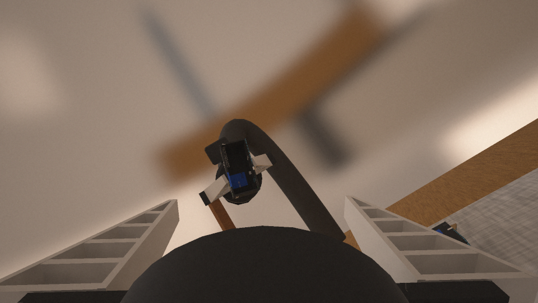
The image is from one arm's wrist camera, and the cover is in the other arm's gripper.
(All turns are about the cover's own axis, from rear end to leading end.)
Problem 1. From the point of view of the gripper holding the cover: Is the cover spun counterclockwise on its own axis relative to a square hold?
yes

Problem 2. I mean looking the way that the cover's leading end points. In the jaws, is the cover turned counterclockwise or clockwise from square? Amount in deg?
counterclockwise, 16°

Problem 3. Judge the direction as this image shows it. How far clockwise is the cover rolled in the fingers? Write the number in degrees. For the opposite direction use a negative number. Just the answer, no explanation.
16
